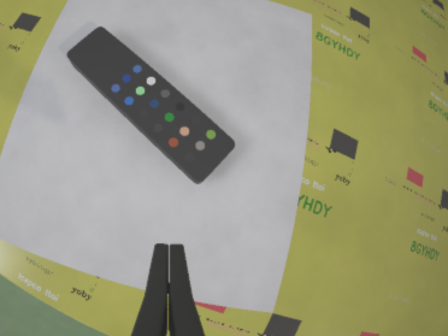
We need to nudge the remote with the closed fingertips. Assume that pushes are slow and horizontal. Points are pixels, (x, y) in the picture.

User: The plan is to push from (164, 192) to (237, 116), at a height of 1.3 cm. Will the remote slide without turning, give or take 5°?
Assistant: No
